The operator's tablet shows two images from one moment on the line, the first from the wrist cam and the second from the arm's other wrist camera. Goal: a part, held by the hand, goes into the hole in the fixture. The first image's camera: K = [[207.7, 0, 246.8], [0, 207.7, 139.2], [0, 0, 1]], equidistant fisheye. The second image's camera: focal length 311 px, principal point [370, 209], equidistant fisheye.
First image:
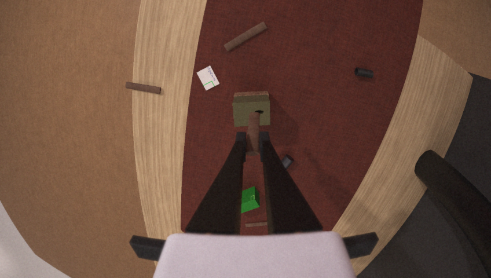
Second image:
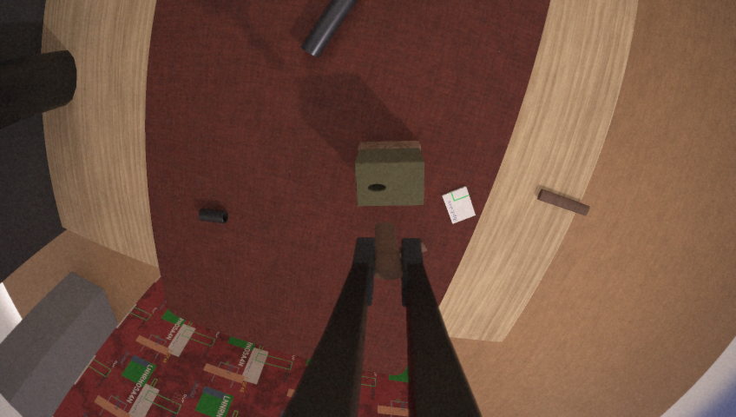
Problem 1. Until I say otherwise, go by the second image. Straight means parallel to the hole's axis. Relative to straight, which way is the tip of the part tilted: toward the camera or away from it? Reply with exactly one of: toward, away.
away
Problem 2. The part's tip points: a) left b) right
a
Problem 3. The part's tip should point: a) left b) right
b
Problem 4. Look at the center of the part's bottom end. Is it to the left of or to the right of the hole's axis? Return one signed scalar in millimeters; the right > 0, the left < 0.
7.1
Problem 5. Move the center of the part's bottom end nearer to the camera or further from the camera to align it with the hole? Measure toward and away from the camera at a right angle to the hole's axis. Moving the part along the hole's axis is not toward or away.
Nearer
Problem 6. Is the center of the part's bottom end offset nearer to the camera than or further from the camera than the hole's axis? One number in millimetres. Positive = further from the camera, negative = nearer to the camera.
9.8
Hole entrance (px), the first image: [259, 112]
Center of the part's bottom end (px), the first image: [254, 113]
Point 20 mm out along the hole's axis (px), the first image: [259, 117]
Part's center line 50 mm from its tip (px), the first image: [253, 140]
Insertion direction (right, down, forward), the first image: [0.02, -0.43, 0.90]
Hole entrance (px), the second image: [376, 187]
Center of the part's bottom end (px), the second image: [384, 225]
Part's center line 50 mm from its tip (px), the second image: [387, 257]
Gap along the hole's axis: 36.8 mm
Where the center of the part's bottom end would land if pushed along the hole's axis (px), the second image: [385, 201]
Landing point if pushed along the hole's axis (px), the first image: [254, 105]
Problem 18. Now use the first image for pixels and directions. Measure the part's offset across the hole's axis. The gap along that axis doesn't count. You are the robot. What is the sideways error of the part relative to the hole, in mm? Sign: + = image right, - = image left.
-5.7 mm
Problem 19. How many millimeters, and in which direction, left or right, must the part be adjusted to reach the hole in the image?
5.7 mm, right
